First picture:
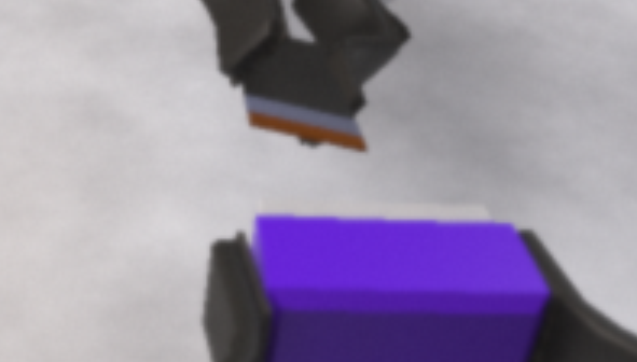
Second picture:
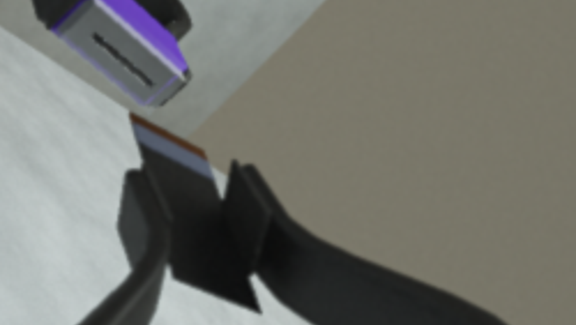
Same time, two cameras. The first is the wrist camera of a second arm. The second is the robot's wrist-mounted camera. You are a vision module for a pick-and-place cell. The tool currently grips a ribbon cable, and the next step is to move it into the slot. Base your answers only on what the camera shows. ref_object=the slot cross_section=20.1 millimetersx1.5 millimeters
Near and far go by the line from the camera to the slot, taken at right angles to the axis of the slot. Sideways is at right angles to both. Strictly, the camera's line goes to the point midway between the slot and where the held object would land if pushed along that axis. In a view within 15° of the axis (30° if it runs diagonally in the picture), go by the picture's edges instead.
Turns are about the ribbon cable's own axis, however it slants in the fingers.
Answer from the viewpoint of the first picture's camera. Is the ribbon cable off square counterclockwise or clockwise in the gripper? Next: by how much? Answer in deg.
Counterclockwise, 28°
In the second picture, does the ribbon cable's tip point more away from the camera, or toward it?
Away
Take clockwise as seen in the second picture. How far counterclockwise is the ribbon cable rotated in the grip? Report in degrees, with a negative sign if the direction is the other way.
-28
